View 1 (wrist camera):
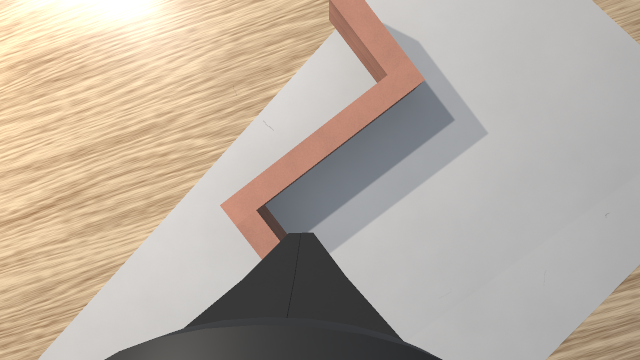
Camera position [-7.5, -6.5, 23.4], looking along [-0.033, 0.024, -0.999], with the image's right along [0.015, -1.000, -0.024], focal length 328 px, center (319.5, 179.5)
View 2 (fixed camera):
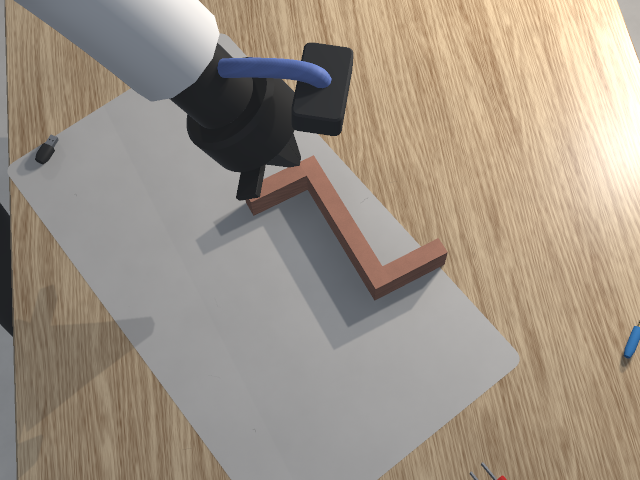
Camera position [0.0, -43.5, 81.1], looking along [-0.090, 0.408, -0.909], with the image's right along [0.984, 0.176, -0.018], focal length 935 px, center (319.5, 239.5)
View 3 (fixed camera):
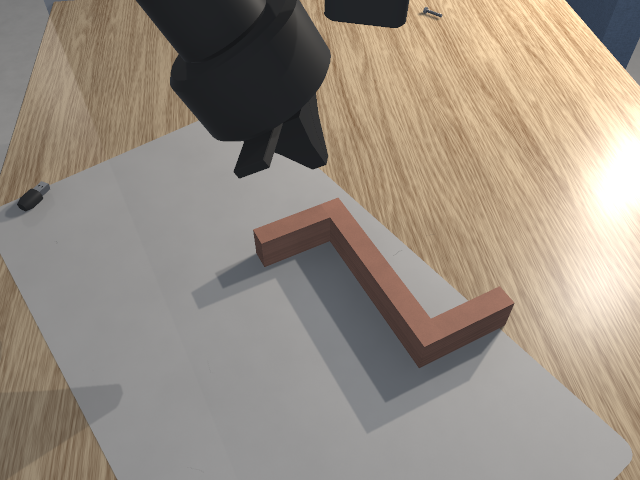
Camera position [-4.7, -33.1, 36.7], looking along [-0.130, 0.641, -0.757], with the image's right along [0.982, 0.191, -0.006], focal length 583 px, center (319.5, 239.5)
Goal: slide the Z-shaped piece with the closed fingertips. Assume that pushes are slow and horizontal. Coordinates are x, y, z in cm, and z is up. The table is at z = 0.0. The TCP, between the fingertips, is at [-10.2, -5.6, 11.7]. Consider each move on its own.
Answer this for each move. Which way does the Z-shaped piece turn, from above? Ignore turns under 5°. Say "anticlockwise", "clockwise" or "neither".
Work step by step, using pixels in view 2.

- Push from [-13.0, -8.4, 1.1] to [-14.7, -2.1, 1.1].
Center of mass: [343, 226]
Path: [265, 239] to [261, 178]
Looking along the push, its line passes 7.5 cm left of the center of mass.
Pushing on the left turns it clockwise.
Answer: clockwise

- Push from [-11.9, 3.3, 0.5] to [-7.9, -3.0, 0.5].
Center of mass: [343, 226]
Path: [300, 138] to [328, 199]
Looking along the push, its line passes 0.1 cm right of the center of mass.
That leaves almost no lever to turn it.
Answer: neither
